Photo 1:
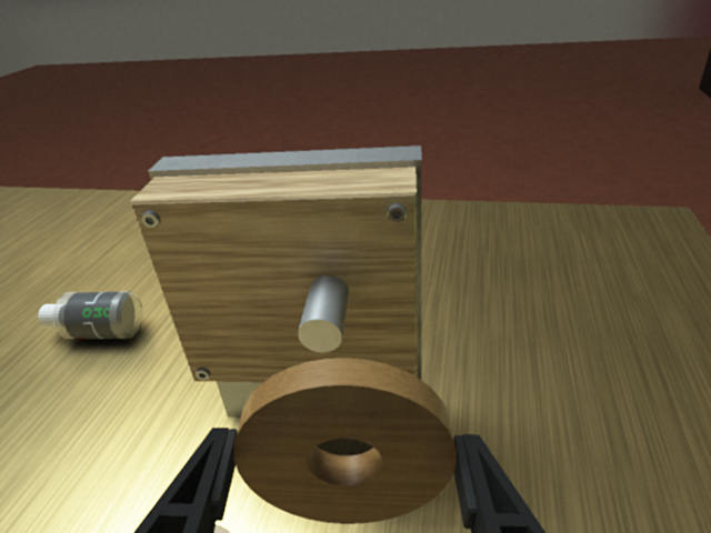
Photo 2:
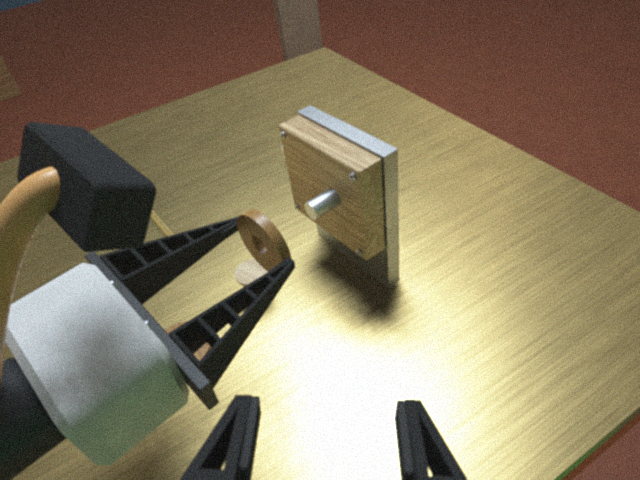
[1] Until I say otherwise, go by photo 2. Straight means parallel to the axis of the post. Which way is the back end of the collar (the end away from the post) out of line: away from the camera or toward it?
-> Toward it

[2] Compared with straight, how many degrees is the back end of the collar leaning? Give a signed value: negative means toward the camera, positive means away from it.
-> -4°

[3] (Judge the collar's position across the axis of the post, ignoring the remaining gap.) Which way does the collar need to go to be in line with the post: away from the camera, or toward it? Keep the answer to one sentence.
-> It needs to go away from the camera.

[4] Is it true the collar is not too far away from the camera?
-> Yes

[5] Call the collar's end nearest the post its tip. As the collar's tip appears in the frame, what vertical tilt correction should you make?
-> Tip tilted down

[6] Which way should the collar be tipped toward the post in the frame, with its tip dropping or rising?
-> dropping
